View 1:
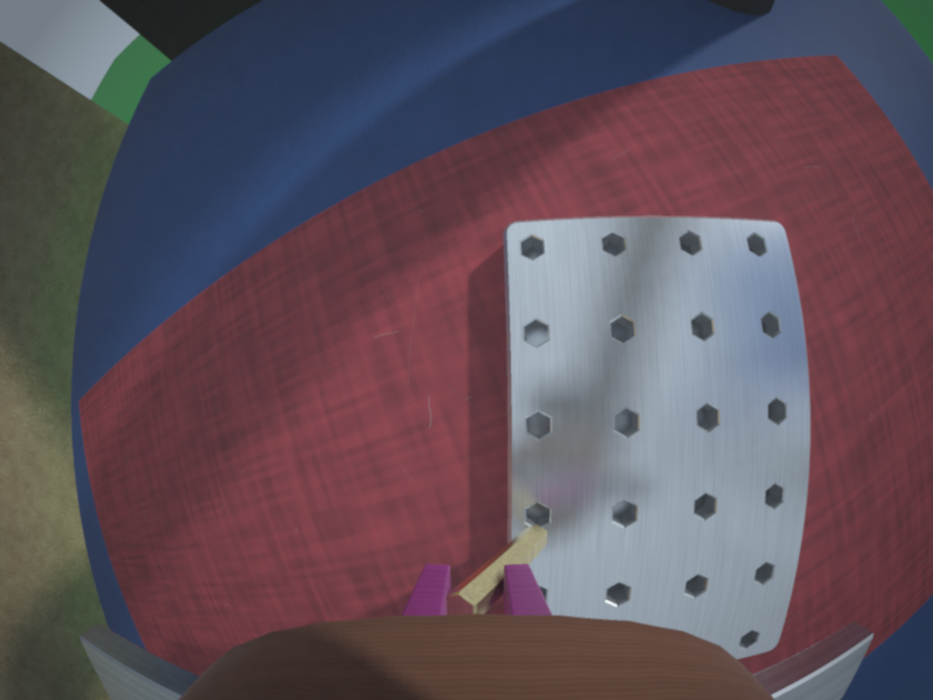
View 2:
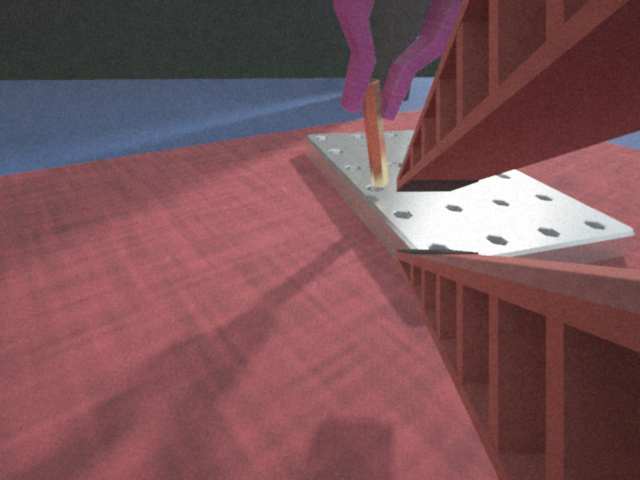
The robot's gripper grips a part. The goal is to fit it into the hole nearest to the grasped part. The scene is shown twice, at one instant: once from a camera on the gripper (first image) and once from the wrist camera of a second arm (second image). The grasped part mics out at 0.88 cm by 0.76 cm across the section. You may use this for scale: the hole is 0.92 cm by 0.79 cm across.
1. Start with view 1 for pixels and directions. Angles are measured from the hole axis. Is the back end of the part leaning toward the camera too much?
No

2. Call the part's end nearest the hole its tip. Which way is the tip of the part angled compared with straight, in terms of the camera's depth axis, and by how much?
Toward the camera, 2°

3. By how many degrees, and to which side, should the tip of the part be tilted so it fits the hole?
15° to the left

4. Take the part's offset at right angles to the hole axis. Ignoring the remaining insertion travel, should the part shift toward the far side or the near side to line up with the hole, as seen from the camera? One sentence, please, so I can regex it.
It should shift toward the near side.

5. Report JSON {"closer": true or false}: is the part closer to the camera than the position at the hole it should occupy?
{"closer": false}
